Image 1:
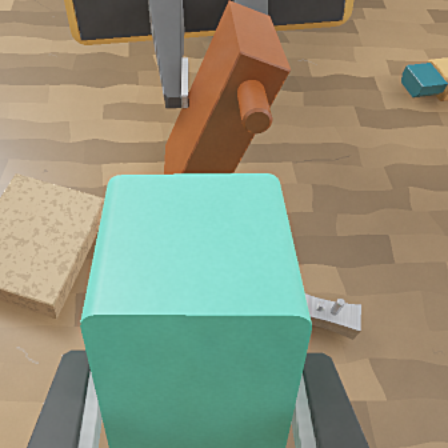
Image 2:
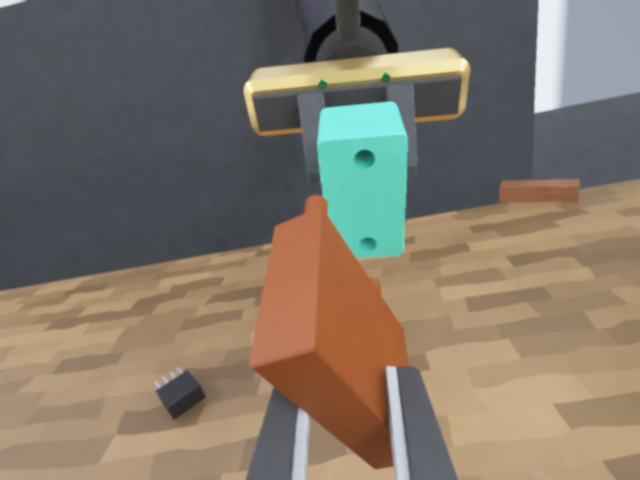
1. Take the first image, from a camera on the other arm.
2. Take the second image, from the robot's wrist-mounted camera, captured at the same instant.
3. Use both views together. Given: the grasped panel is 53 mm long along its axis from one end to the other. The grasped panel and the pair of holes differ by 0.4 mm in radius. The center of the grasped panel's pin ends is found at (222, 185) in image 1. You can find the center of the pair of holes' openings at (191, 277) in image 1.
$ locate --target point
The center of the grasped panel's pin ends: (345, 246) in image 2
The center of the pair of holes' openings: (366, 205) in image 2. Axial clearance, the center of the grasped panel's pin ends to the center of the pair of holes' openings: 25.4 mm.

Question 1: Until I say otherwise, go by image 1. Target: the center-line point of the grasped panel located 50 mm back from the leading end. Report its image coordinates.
(213, 89)
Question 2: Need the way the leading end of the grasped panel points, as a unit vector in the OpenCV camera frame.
[-0.04, 0.58, -0.81]
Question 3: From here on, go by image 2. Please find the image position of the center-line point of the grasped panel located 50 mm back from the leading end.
(350, 408)
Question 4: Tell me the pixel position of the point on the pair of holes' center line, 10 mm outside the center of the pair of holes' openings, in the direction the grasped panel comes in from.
(367, 221)
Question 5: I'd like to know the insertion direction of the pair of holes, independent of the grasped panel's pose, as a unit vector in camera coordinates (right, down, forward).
[0.04, -0.63, 0.78]
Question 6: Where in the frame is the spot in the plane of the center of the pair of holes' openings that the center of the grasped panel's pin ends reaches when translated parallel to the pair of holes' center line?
(344, 201)
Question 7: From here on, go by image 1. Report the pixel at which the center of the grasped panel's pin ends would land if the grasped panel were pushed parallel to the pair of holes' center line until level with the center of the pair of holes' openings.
(229, 269)
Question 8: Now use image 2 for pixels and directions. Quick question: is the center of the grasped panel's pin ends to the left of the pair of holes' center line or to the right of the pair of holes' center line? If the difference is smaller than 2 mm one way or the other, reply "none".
left
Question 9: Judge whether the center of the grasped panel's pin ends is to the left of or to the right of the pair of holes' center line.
left
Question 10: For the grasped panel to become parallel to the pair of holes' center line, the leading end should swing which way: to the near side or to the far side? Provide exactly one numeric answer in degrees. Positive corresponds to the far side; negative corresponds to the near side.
2
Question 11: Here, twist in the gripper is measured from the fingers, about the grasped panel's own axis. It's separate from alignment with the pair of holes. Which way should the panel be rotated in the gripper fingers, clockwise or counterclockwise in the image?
Clockwise
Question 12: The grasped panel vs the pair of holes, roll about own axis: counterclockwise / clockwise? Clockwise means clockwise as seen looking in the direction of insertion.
counterclockwise
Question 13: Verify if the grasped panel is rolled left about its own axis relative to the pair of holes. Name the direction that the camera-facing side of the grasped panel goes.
yes
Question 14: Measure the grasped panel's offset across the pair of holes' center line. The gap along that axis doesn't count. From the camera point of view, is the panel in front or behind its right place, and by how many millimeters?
In front, 2.5 mm
